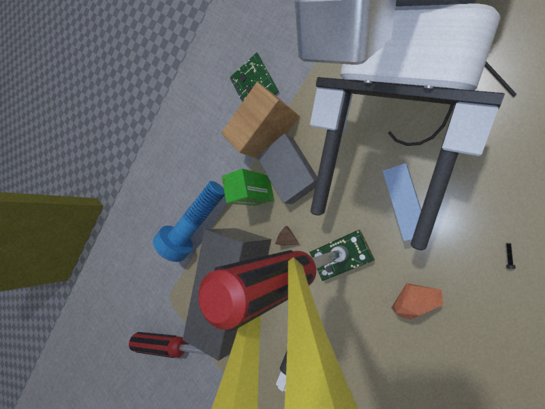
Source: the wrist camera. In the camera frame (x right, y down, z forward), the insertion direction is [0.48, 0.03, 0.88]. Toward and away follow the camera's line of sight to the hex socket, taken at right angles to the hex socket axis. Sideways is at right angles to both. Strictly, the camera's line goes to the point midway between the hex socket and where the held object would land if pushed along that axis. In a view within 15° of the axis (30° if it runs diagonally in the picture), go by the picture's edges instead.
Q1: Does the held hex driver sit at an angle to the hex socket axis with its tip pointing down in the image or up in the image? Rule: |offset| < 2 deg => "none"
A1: none
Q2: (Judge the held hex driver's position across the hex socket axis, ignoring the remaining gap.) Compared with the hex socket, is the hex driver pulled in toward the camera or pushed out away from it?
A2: Pulled in
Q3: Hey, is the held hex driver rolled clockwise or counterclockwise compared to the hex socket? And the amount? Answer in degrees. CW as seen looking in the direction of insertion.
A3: Hard to tell from this view: probably between 8 deg clockwise and 20 deg counterclockwise. A closer look or another angle would help.
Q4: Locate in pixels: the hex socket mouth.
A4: [337, 254]
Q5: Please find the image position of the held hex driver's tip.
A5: [335, 255]
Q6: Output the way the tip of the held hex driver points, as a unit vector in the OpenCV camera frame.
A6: [0.47, 0.02, 0.88]
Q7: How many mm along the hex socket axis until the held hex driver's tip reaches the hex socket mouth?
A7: Unclear at this size: probably 5 to 30 mm. A closer look would settle it.
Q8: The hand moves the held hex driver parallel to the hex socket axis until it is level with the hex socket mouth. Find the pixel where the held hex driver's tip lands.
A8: [340, 253]
